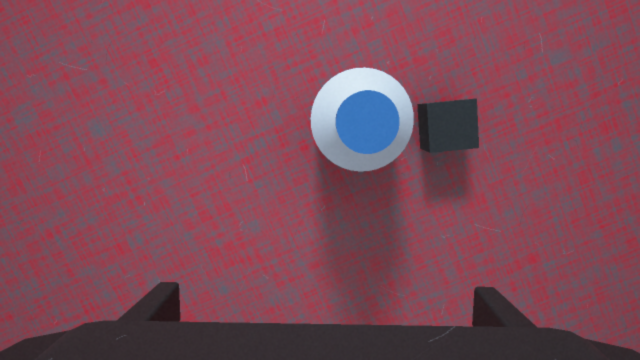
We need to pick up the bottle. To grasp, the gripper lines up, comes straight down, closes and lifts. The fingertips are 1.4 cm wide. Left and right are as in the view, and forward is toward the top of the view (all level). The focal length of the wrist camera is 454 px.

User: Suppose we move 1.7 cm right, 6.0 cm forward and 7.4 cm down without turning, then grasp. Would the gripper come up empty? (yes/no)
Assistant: no
